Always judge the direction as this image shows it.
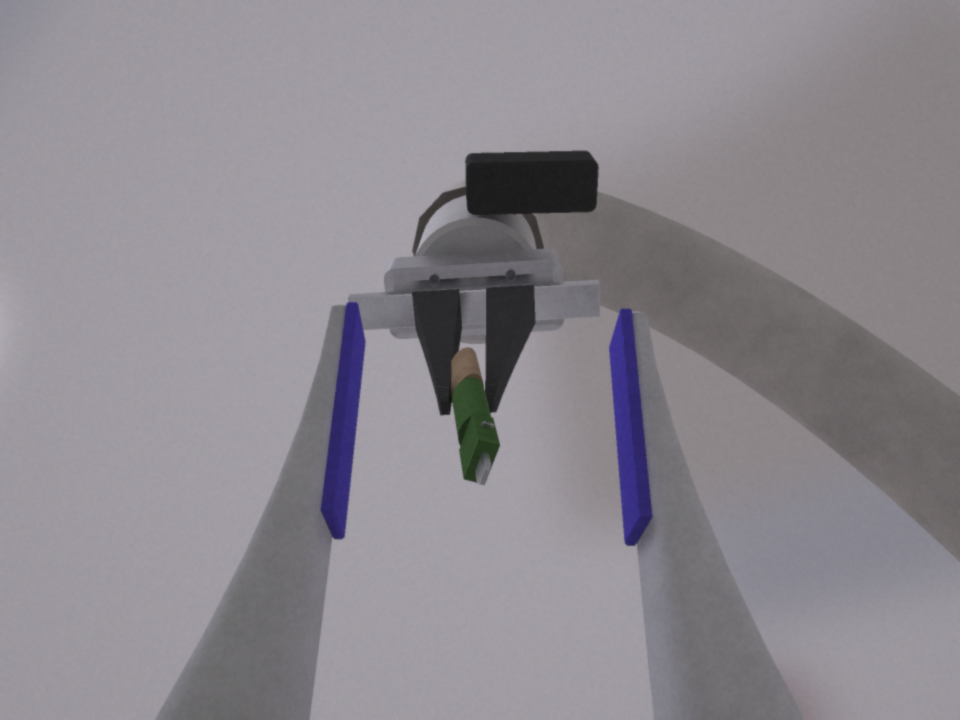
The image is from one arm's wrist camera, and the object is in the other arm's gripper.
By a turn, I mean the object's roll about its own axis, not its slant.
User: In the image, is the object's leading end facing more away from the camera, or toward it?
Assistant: toward

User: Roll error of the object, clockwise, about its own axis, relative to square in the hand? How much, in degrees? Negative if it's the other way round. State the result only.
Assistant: 23
